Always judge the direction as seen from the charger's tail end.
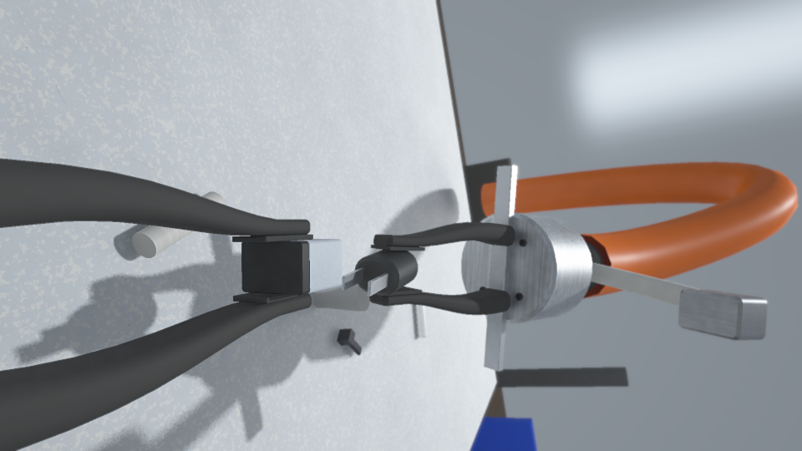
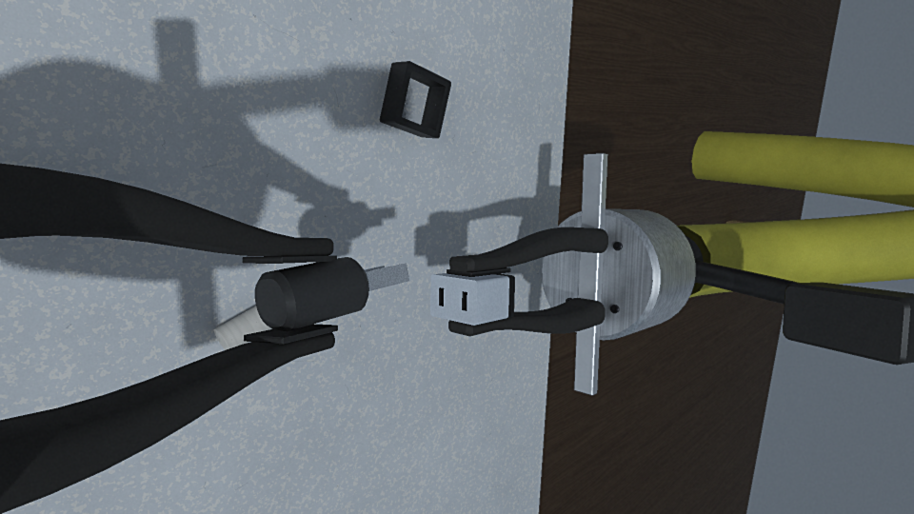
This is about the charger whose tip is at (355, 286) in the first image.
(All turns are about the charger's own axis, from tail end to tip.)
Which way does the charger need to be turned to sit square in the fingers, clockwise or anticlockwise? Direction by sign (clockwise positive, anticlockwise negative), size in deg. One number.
5
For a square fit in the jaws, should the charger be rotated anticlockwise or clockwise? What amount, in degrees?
5° clockwise
